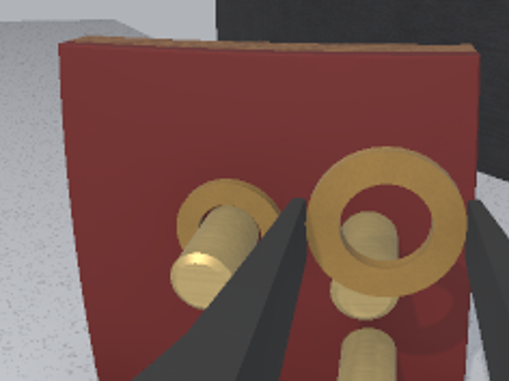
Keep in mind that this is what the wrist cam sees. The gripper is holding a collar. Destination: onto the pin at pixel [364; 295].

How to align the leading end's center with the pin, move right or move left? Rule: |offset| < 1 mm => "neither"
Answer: Left

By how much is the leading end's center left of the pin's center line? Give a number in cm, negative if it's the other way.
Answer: -0.43

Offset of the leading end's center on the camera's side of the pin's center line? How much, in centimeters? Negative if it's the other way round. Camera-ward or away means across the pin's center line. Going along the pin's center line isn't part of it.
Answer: 2.92

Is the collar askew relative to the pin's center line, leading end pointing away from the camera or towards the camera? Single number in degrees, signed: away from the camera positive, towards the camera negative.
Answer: 2

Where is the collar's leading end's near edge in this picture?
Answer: x=389, y=146

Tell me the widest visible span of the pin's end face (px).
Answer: 54 px

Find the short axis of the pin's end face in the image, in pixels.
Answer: 44 px

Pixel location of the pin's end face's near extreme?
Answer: x=365, y=272

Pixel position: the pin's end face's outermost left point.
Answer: x=337, y=294

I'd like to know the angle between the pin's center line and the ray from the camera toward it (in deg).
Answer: 30°

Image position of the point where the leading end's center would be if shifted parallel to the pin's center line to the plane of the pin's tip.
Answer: x=386, y=194

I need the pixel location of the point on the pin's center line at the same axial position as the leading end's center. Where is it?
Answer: x=362, y=327
